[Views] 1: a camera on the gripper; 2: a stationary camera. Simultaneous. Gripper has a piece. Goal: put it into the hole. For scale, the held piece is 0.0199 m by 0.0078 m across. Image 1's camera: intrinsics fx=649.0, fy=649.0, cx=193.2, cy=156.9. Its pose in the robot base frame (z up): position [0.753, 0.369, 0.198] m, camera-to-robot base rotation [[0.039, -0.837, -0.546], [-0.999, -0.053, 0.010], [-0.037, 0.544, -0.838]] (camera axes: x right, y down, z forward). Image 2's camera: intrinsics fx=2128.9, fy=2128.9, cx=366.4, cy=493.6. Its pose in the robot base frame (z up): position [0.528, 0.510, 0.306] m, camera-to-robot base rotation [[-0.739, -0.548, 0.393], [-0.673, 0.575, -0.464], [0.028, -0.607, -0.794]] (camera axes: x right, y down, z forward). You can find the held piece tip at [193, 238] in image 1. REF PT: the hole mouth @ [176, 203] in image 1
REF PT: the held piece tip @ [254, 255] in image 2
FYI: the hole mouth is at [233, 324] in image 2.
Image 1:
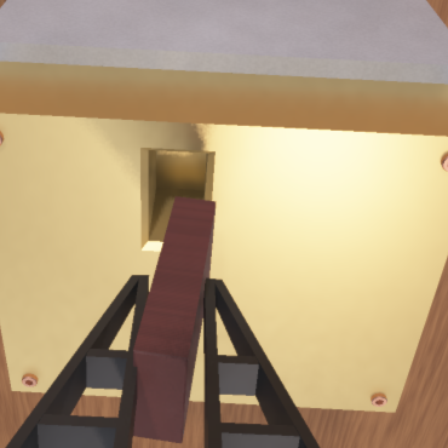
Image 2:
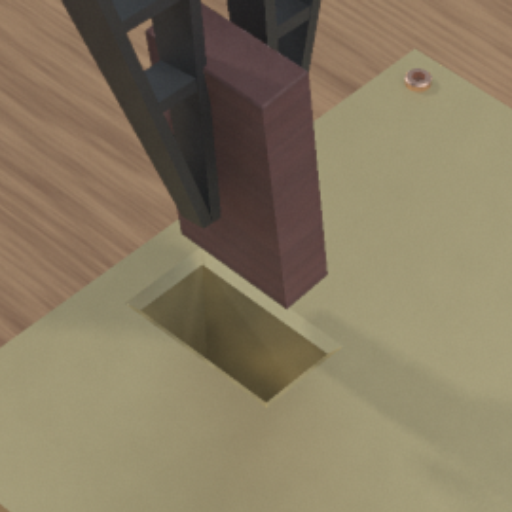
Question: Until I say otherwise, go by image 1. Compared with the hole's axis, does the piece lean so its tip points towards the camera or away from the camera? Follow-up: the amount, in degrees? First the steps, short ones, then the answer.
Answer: If it were straight, the piece would be seen about 40° from end-on
It's seen about 40° from end-on
Its rear end leans 40 - 40 = 0°
=> 0 degrees

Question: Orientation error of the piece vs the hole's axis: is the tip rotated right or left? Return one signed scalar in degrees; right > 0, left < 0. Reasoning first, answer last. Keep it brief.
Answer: Tip at [193, 238]
30 mm back along its center line: [167, 358]
If it were straight, that would be at [186, 361]
The difference has a component of 18.8 px left
At about 6.28 px/mm, that's 18.8 / 6.28 = 3.0 mm
Its rear end leans asin(3.0 / 30) = 6° that way, so its tip points right
=> 6

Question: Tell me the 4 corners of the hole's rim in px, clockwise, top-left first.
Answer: [147, 154], [207, 157], [202, 248], [147, 245]

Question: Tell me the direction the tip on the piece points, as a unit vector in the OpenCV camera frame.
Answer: [0.14, -0.53, 0.84]

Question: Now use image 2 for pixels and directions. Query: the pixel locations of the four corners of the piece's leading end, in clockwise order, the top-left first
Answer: [181, 235], [222, 201], [328, 276], [286, 311]

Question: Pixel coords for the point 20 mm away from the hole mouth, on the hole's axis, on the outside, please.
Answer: [229, 221]

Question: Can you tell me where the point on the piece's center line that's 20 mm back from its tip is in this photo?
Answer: [240, 153]

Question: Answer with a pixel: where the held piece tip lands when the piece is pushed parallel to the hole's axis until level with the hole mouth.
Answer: [255, 309]

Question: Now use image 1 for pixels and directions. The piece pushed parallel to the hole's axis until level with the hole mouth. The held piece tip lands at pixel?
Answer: [195, 205]

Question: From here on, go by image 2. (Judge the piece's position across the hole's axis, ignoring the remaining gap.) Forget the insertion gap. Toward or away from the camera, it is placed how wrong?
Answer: Too far away from the camera

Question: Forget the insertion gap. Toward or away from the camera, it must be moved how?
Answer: Toward the camera
